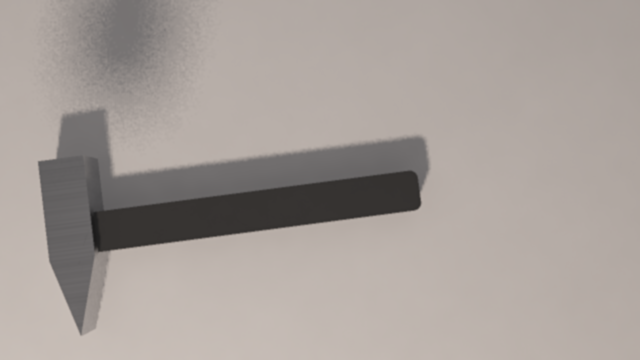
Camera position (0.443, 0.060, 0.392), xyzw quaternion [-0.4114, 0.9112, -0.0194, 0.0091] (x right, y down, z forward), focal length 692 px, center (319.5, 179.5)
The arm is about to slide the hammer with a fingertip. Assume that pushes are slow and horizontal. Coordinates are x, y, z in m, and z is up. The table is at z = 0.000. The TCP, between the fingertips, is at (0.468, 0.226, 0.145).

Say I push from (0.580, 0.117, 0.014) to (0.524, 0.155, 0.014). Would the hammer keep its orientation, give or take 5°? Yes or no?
Yes
